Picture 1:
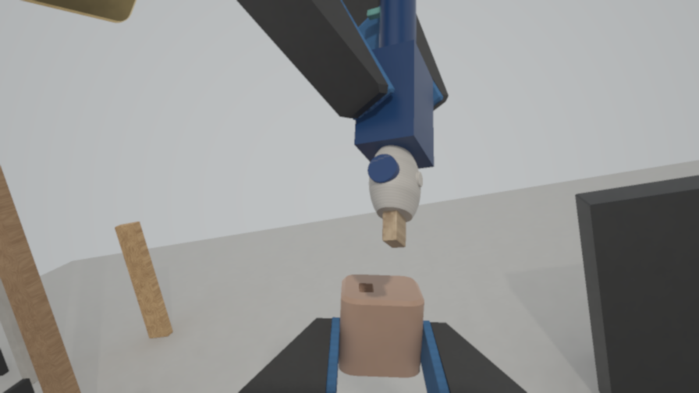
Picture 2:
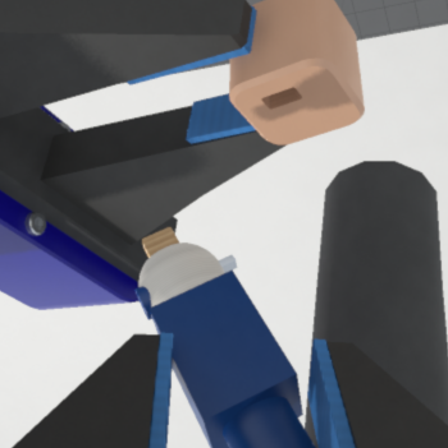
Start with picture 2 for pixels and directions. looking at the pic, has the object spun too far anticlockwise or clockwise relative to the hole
clockwise
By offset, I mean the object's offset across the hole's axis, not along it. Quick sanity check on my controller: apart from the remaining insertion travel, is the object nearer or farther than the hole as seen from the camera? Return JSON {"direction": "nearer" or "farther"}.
{"direction": "farther"}
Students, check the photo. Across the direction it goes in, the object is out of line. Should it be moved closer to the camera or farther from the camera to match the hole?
Closer
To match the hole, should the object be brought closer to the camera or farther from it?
Closer
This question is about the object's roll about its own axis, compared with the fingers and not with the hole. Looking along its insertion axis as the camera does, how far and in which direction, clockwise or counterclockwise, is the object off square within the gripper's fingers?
It's 13° counterclockwise off square in the fingers.
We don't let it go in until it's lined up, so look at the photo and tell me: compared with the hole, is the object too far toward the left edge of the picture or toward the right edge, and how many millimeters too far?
Toward the left edge, 18.3 mm
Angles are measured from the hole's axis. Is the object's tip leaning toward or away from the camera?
It's leaning away from the camera.
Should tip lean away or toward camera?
toward
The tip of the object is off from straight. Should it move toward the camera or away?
toward
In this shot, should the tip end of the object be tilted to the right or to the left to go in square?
It should be tilted to the right.
